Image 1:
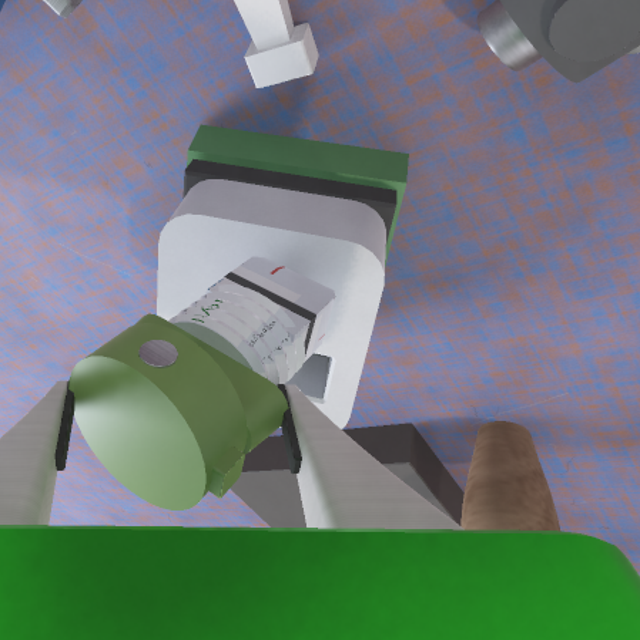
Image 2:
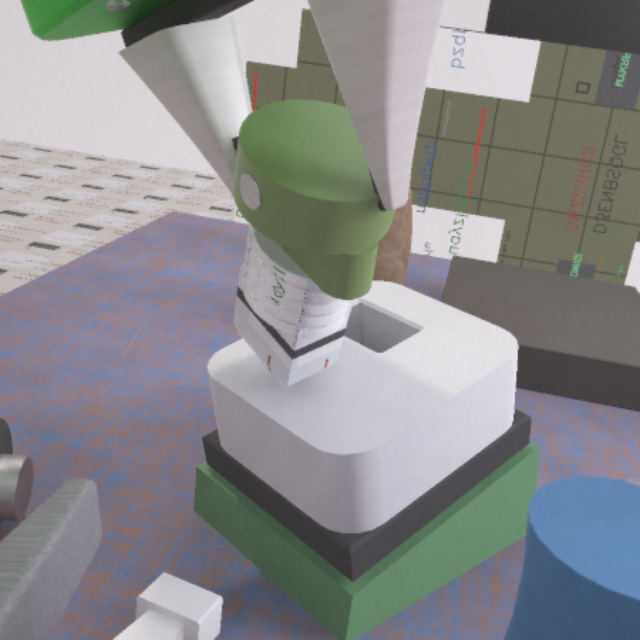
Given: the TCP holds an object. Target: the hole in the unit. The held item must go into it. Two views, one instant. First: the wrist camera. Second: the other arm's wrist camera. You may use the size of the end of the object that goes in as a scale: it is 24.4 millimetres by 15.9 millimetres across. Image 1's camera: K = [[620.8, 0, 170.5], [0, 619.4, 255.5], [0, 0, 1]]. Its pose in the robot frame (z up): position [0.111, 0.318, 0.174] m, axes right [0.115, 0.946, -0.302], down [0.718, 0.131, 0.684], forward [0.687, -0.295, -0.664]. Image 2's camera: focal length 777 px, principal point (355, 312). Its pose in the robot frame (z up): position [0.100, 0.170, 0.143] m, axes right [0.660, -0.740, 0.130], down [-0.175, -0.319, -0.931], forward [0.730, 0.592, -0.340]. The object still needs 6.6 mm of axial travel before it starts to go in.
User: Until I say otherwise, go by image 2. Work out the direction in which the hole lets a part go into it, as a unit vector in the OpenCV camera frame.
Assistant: [0.05, 0.87, 0.50]
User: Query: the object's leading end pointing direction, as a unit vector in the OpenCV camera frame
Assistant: [-0.20, 0.69, 0.70]
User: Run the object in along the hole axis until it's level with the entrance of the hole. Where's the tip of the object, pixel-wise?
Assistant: (284, 371)
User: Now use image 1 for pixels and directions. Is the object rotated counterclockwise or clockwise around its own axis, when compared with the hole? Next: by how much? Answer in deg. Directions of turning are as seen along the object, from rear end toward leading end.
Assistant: Clockwise, 3°
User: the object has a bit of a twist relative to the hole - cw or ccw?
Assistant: cw
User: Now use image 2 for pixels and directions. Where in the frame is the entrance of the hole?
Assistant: (369, 324)
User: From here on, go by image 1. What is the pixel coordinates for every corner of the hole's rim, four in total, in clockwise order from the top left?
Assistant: (245, 339), (332, 359), (322, 401), (240, 382)
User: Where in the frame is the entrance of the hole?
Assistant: (284, 371)
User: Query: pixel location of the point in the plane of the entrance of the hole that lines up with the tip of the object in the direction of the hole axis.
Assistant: (296, 281)
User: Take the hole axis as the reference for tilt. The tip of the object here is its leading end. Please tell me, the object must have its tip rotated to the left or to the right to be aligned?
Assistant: To the left.
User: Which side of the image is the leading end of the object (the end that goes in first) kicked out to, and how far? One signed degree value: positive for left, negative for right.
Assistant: -21°
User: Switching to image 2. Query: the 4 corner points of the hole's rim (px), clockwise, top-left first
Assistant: (319, 320), (360, 299), (421, 328), (379, 351)
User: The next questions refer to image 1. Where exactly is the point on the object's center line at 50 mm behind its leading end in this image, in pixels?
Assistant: (176, 396)
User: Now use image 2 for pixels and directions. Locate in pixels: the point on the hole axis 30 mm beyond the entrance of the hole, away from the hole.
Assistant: (365, 229)
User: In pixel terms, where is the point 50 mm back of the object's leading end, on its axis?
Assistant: (313, 200)
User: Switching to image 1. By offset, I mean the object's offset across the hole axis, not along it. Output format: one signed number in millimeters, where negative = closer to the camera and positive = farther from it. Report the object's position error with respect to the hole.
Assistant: -32.4
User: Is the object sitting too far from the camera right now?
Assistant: No
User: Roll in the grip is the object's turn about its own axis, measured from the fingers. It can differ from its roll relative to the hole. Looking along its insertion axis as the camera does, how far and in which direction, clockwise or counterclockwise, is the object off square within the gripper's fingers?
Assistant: It's 4° clockwise off square in the fingers.
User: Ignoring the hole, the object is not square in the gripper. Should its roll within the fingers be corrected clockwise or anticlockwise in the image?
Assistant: Anticlockwise
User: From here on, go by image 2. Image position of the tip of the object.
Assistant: (282, 350)
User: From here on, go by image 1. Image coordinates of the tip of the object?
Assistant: (293, 294)
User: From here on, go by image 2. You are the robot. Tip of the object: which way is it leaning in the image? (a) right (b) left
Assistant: b
